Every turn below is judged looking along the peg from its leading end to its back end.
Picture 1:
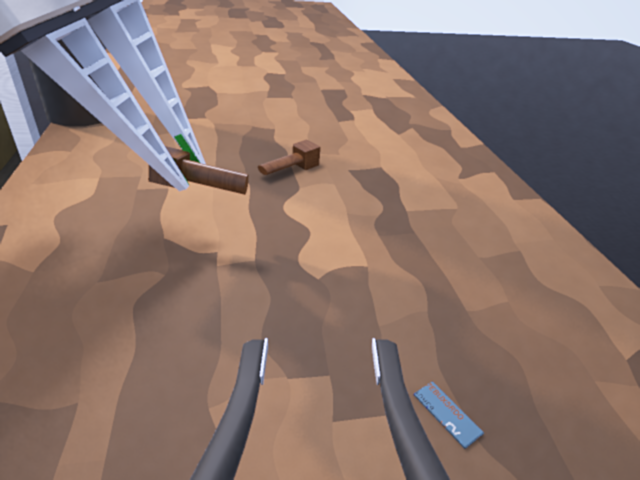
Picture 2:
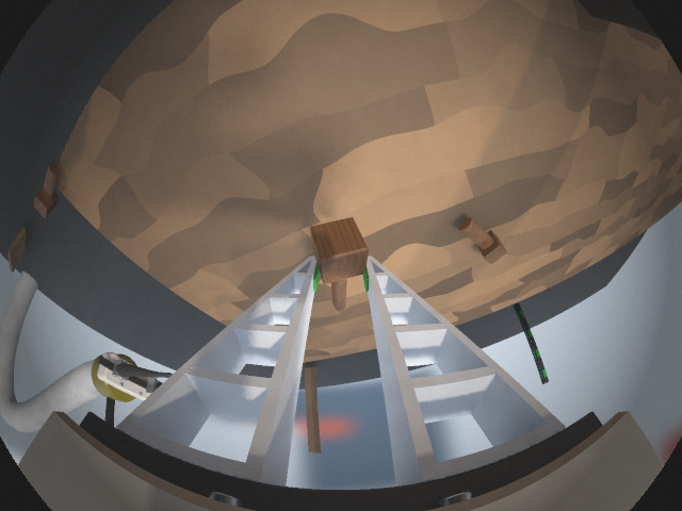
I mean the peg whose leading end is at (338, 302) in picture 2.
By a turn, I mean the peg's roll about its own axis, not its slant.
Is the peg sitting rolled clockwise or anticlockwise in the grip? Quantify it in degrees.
Clockwise, 17.4°
